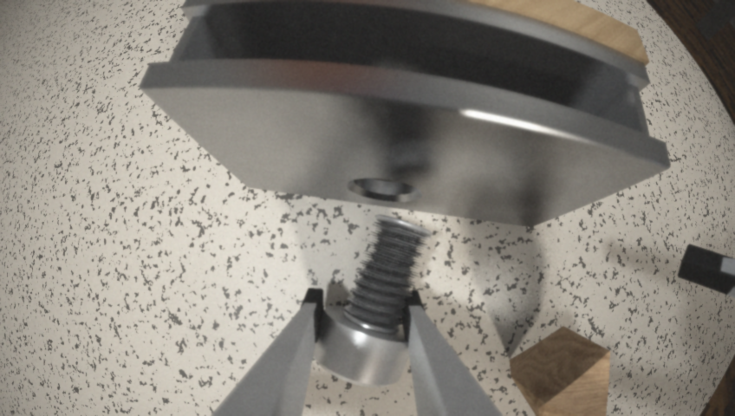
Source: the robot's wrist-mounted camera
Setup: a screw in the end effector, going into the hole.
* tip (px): (404, 223)
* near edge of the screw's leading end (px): (405, 220)
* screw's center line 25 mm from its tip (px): (379, 297)
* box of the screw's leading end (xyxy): [378, 214, 431, 232]
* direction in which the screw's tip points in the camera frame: [0.32, -0.94, 0.11]
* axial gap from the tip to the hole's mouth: 9.3 mm
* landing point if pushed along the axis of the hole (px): (407, 196)
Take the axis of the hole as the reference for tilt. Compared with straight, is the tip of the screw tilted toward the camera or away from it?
The tip is tilted 6° toward the camera.
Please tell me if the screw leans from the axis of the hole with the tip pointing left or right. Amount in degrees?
11° right
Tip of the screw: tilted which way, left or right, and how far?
11° to the right
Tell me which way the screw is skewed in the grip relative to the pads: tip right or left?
right
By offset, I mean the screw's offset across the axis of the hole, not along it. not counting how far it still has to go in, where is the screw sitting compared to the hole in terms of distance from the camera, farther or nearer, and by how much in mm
farther, 2.4 mm
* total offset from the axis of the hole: 8.1 mm
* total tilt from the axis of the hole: 12°
